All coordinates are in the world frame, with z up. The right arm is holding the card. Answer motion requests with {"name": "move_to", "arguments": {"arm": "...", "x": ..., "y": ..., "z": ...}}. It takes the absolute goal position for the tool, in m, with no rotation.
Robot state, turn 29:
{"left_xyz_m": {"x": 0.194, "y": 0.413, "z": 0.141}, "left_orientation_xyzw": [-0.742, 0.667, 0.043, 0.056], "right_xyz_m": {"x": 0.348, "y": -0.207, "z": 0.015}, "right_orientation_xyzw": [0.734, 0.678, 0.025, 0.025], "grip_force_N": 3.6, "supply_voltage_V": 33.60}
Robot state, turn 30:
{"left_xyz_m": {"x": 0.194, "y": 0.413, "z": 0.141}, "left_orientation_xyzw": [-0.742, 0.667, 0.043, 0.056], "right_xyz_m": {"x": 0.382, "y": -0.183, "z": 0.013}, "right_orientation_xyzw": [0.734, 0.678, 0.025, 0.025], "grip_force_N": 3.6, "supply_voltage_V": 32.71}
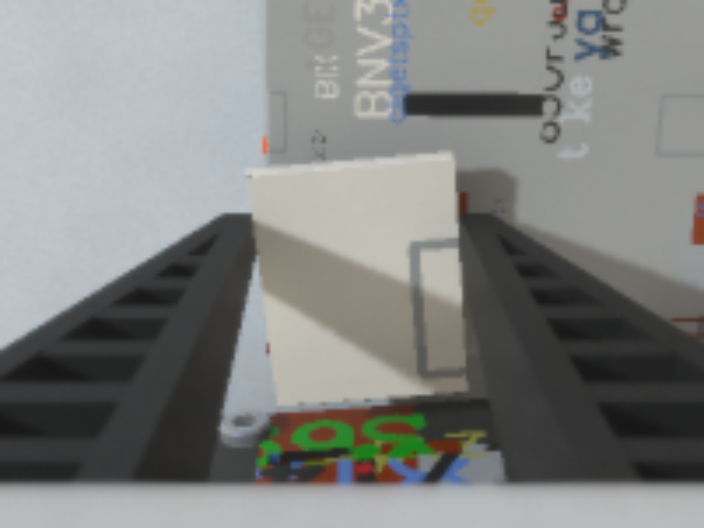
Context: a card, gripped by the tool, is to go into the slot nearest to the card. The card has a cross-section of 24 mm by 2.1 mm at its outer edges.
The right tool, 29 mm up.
{"name": "move_to", "arguments": {"arm": "right", "x": 0.382, "y": -0.183, "z": 0.042}}
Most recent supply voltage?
32.71 V
